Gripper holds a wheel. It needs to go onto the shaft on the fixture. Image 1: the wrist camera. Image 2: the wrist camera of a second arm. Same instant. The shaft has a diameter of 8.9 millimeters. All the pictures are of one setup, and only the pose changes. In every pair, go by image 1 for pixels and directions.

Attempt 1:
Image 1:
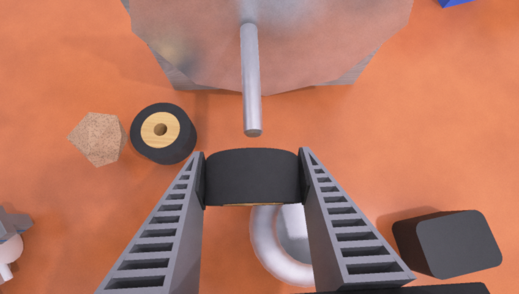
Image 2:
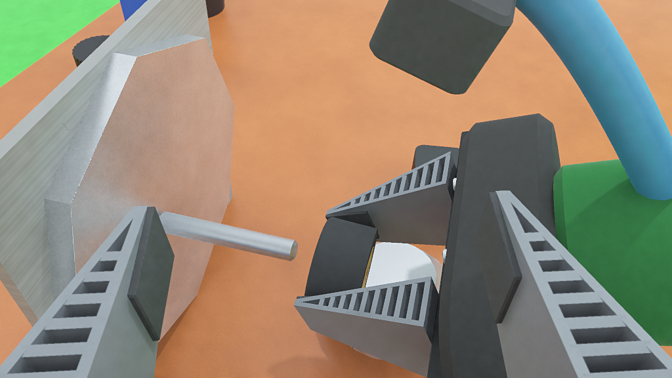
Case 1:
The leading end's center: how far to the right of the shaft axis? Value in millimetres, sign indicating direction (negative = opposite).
-1.0

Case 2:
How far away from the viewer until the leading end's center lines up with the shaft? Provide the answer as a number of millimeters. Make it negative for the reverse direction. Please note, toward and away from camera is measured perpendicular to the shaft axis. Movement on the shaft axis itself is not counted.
-4.9

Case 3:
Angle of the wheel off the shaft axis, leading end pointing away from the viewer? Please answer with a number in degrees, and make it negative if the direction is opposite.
-2

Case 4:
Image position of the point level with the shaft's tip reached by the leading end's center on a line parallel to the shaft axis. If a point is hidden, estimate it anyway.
(251, 138)

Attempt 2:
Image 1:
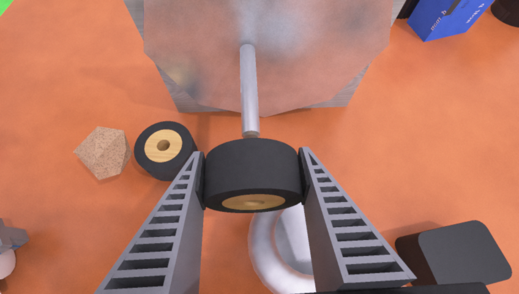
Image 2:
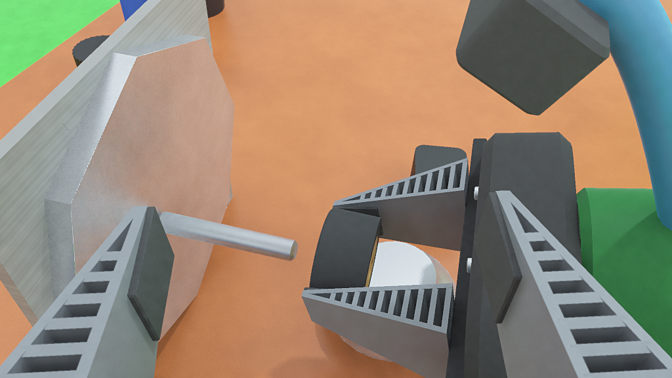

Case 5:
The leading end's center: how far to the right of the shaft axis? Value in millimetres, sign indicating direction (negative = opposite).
0.0

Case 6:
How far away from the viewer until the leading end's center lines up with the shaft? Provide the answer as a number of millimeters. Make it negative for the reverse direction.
0.0

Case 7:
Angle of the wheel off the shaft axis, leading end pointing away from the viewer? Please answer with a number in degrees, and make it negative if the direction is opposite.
0

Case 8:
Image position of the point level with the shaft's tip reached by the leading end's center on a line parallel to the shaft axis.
(251, 137)
